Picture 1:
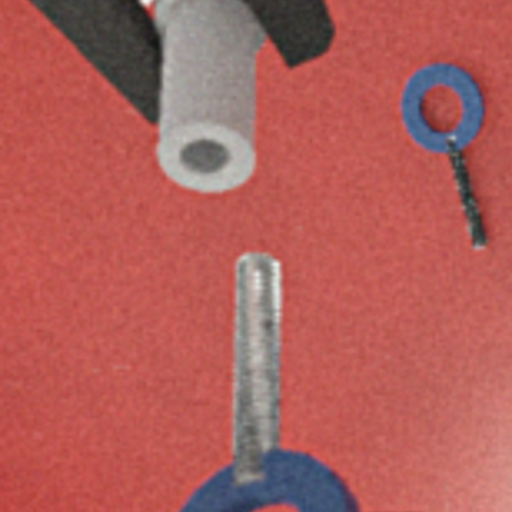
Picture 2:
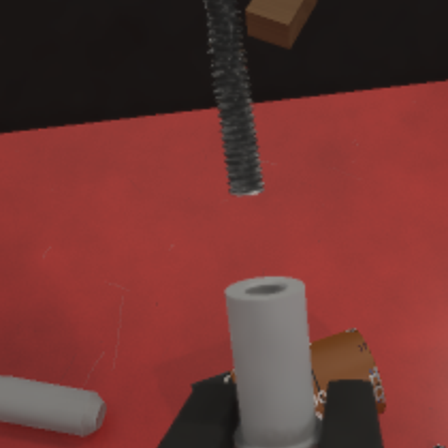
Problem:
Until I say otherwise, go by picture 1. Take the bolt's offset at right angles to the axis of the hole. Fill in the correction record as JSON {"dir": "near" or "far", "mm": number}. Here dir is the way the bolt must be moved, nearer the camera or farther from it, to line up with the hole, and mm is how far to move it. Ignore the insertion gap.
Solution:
{"dir": "near", "mm": 4.1}
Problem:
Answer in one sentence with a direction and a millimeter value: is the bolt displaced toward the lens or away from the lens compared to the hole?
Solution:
It is displaced 4.1 mm away from the lens.
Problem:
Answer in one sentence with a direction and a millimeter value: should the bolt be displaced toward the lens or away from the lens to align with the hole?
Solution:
It should be displaced 4.1 mm toward the lens.
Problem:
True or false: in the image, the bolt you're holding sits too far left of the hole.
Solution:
False
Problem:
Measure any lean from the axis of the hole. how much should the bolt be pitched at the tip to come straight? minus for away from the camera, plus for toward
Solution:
+2°
